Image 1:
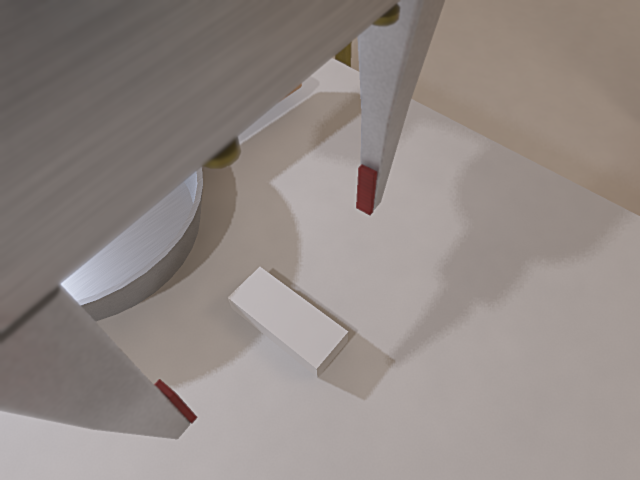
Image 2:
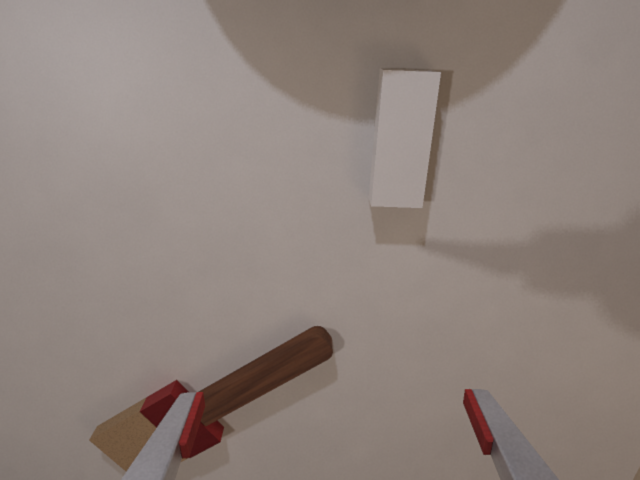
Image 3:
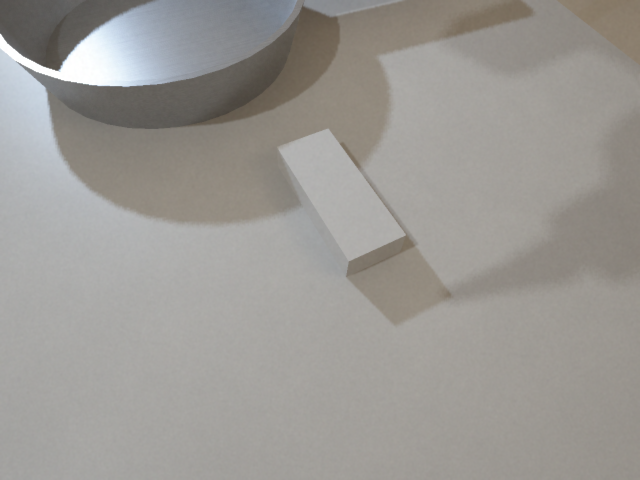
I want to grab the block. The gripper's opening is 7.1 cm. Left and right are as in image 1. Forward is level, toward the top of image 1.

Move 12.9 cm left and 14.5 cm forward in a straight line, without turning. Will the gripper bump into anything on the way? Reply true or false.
false
